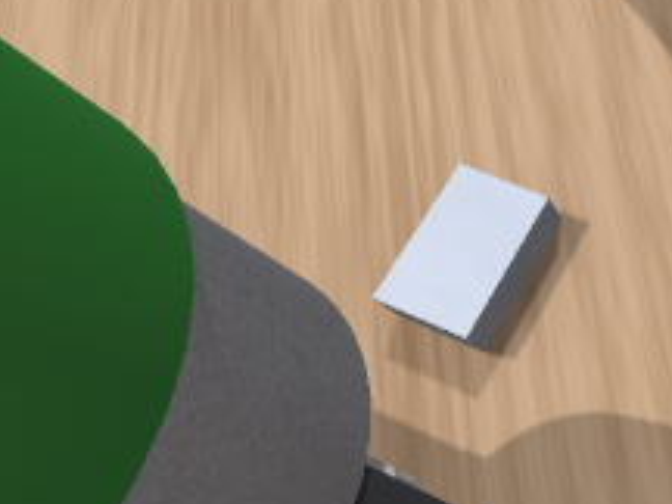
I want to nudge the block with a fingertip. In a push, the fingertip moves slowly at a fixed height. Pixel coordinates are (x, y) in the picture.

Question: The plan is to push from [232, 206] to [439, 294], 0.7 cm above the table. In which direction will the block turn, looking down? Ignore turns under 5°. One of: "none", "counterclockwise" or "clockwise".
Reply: counterclockwise
